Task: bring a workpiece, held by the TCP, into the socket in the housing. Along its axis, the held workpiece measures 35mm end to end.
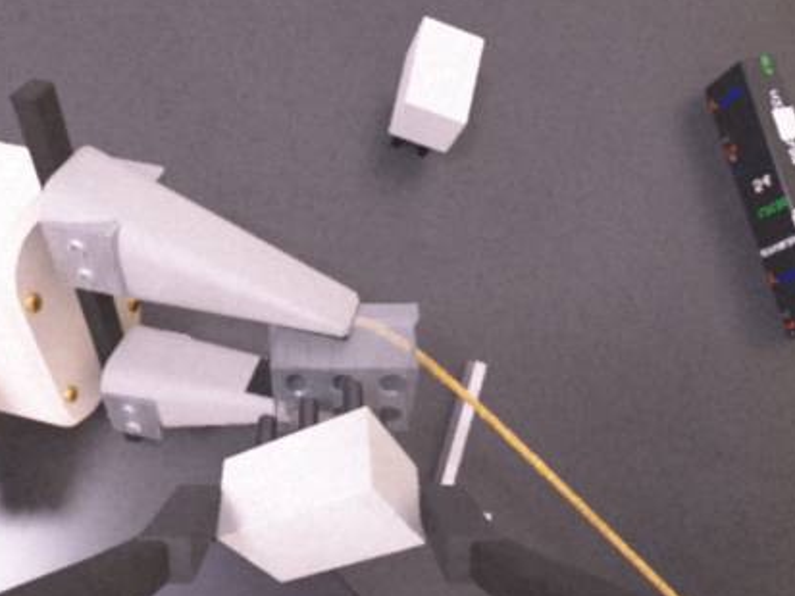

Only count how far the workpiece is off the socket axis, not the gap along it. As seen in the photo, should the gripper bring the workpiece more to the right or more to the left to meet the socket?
It should bring it more to the right.

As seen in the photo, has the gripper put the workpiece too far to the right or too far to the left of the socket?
It has put it too far to the left.

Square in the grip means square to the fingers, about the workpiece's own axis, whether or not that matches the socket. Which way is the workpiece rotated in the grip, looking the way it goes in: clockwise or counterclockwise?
counterclockwise

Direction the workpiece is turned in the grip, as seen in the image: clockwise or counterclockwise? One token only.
counterclockwise

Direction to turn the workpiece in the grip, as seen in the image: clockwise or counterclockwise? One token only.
clockwise

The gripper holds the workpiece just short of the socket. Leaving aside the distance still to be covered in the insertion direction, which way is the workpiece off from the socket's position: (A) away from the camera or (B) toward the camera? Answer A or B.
B

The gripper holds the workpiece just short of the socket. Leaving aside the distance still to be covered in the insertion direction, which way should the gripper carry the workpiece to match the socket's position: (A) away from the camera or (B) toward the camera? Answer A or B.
A

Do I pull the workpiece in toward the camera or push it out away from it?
Push it out away from the camera, 3.1 mm.

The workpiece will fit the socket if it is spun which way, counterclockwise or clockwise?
clockwise

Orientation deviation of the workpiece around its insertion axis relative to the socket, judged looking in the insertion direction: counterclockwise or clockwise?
counterclockwise

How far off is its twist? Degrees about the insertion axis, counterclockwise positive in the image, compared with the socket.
+31
